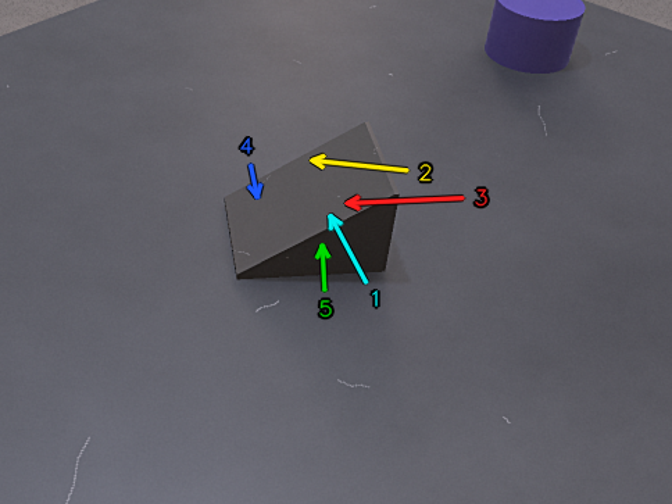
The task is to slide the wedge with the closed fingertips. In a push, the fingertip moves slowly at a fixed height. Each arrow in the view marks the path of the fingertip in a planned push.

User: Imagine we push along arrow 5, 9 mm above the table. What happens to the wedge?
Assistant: It slides along with almost no turn.
